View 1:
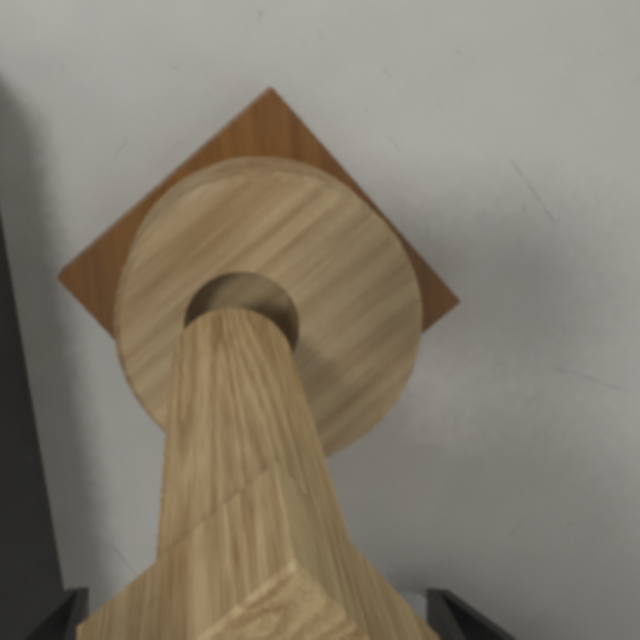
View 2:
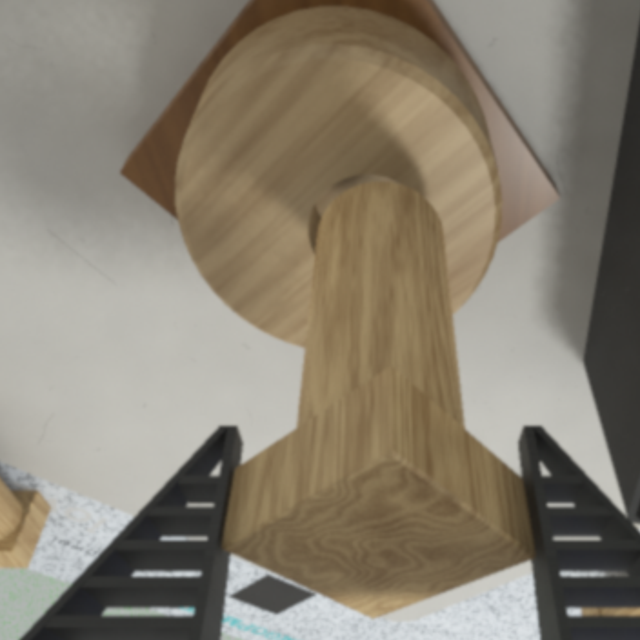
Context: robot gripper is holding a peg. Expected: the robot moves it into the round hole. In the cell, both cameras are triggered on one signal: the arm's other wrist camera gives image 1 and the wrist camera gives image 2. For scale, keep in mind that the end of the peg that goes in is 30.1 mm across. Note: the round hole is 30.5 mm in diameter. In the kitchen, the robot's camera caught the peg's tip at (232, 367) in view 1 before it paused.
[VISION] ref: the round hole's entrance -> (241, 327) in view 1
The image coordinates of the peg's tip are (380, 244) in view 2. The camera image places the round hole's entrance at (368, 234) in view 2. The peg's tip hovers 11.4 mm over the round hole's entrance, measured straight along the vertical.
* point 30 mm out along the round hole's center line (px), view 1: (251, 392)
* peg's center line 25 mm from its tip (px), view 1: (239, 431)
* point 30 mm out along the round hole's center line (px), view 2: (366, 309)
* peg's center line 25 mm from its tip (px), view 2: (380, 311)
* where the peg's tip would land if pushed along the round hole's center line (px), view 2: (380, 217)
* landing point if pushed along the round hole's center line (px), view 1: (229, 344)
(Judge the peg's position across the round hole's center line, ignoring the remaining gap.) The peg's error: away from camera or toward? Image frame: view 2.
Toward the camera.
